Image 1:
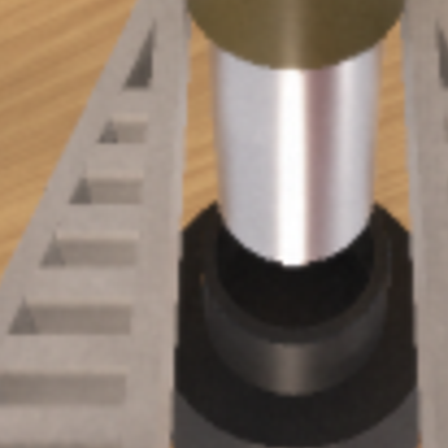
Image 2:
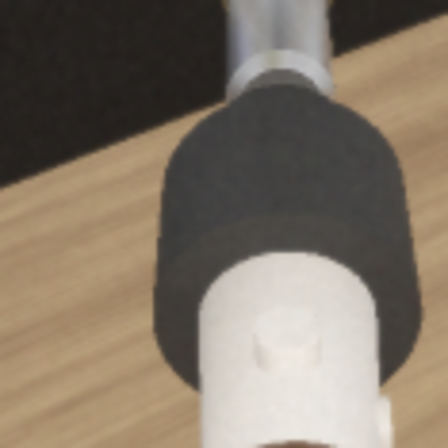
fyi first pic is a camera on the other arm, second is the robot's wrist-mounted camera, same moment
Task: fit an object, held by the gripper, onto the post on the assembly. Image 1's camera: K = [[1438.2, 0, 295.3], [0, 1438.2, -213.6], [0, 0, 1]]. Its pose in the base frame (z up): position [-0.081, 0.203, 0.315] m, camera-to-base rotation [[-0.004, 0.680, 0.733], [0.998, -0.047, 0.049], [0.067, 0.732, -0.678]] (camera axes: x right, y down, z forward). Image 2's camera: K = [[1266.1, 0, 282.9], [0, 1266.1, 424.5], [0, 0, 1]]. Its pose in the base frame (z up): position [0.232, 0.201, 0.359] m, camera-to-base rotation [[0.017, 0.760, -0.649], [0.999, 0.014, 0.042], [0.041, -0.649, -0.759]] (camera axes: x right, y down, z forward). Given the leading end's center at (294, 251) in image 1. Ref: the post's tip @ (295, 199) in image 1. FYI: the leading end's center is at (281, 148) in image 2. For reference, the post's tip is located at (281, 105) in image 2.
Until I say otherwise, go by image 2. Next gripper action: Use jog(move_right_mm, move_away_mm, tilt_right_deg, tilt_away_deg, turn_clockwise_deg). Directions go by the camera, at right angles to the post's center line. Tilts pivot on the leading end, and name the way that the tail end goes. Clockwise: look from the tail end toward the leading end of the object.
jog(0.1, -0.1, 0, 0, 0)
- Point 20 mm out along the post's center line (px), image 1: (295, 287)
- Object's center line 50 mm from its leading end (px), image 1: (295, 430)
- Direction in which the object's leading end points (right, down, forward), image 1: [0.00, -0.72, -0.69]
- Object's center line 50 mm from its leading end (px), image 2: (289, 381)
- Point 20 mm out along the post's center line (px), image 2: (283, 181)
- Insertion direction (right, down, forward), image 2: [-0.02, -0.72, 0.69]
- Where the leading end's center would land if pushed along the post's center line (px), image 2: (280, 106)
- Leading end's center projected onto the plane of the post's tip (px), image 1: (294, 198)
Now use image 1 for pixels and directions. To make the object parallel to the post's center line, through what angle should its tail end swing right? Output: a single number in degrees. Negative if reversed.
0.0
